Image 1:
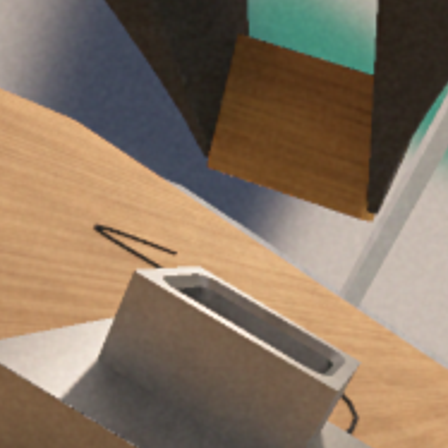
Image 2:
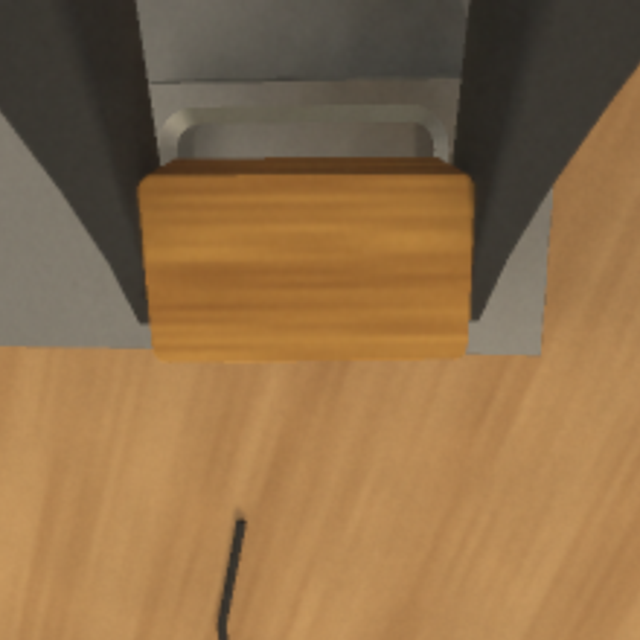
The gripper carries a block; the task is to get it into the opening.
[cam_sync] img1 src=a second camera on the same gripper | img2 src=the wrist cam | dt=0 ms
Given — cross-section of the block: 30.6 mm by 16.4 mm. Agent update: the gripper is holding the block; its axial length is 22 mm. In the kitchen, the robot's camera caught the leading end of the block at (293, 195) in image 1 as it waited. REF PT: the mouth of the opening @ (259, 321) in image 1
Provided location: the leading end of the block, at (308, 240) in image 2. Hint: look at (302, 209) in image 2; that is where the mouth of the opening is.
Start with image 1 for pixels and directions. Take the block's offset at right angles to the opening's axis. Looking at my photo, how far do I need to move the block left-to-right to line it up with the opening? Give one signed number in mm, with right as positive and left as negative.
+5.1 mm
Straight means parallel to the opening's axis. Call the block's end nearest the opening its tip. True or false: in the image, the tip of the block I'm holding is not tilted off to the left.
True
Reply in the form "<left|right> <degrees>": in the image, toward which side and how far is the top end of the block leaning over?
left 11
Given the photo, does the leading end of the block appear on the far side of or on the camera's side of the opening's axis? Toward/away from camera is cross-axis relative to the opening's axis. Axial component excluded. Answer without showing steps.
far side
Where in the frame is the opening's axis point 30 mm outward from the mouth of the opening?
(329, 183)
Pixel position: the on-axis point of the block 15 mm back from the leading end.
(316, 114)
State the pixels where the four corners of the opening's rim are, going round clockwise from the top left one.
(167, 281), (208, 277), (340, 355), (321, 373)
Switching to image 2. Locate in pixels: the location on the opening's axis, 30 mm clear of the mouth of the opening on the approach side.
(252, 247)
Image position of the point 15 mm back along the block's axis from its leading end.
(308, 259)
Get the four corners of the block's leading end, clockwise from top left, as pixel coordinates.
(164, 158), (447, 156), (441, 315), (177, 318)
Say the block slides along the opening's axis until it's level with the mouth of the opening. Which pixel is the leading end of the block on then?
(342, 209)
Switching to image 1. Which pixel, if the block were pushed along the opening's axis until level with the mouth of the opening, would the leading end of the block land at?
(238, 308)
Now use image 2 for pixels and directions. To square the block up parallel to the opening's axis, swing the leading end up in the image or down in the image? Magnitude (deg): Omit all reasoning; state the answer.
up, 2 deg
